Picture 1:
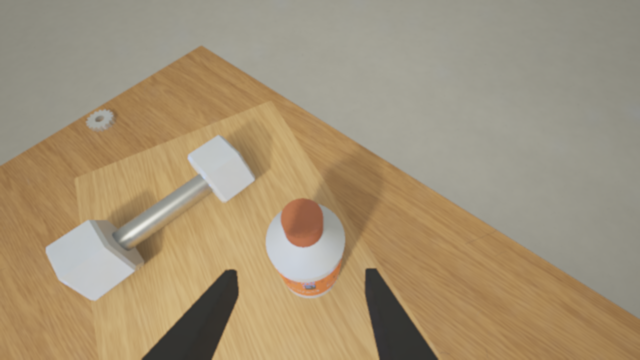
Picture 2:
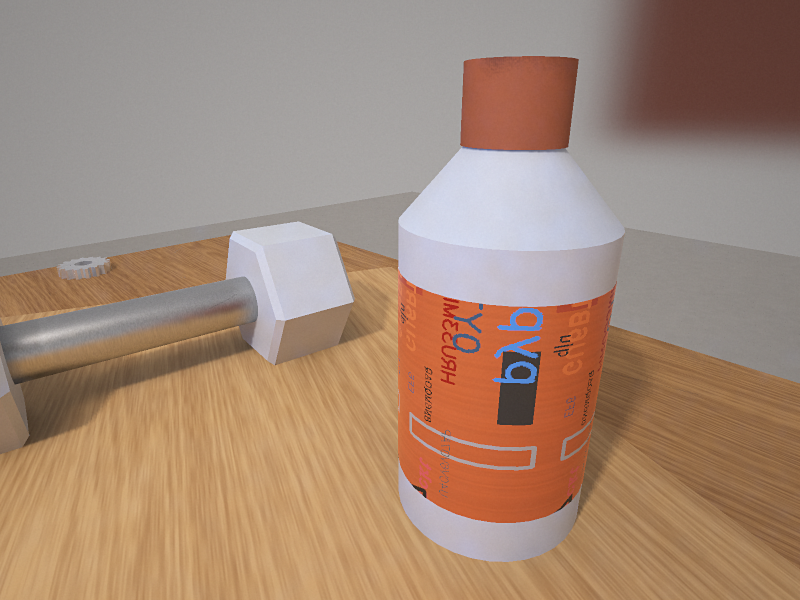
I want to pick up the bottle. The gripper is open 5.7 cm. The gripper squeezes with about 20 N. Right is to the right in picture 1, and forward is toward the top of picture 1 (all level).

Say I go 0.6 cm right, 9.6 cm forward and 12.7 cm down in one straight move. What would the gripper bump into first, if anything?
The bottle
